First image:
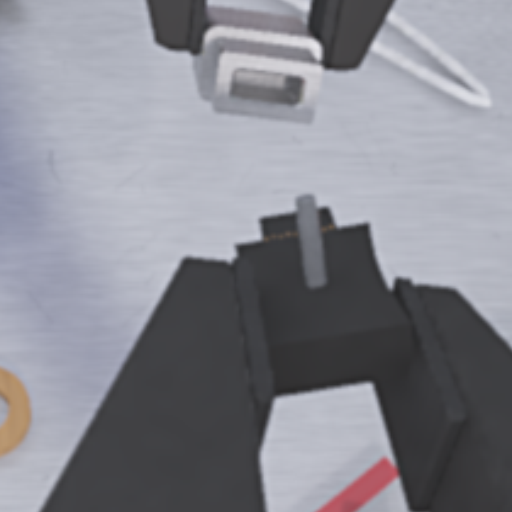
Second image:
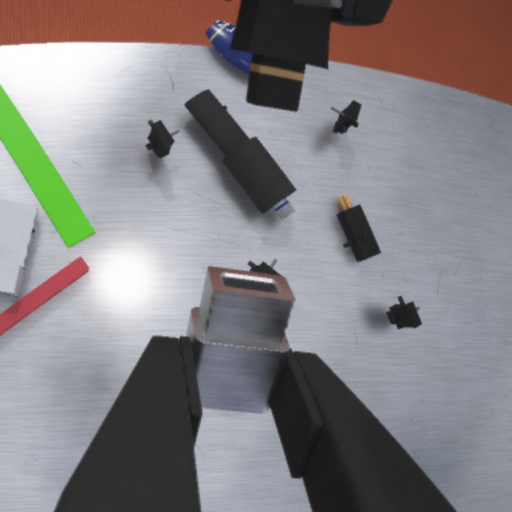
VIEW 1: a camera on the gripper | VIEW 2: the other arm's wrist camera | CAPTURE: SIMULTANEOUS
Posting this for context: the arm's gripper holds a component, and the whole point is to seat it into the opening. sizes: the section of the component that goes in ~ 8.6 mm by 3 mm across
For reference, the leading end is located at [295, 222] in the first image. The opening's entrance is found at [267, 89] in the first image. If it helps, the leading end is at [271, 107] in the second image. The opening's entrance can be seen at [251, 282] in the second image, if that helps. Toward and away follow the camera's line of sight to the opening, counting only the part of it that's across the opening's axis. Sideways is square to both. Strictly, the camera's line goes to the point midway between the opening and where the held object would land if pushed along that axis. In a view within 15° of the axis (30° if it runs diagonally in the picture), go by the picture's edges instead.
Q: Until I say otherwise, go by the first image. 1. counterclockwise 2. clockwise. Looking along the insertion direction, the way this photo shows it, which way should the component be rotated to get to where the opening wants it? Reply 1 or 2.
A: 2
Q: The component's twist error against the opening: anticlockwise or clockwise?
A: The twist error is anticlockwise.
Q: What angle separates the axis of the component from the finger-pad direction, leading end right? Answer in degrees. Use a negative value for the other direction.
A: 0
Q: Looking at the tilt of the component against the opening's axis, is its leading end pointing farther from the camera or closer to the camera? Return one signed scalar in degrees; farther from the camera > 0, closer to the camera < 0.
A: -2
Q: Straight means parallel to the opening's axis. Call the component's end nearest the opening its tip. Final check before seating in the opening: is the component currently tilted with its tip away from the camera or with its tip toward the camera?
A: It is tilted with its tip 2° toward the camera.
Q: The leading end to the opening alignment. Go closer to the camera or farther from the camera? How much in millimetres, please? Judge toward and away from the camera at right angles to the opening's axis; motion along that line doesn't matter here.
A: Closer, 6.5 mm
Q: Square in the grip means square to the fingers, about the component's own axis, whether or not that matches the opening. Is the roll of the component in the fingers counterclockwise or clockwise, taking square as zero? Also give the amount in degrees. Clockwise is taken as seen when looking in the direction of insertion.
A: Counterclockwise, 18 degrees
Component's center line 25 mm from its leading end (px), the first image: [329, 341]
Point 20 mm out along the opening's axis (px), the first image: [289, 137]
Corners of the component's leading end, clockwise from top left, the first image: [259, 217], [327, 205], [330, 227], [263, 238]
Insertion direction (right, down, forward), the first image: [0.07, -0.55, 0.83]
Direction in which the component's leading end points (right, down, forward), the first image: [0.08, -0.58, 0.81]
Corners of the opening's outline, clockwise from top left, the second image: [222, 273], [275, 280], [280, 292], [225, 285]
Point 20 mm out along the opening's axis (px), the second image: [275, 172]
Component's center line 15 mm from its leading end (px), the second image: [285, 19]
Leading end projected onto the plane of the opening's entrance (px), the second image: [240, 264]
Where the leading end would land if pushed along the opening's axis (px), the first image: [264, 136]
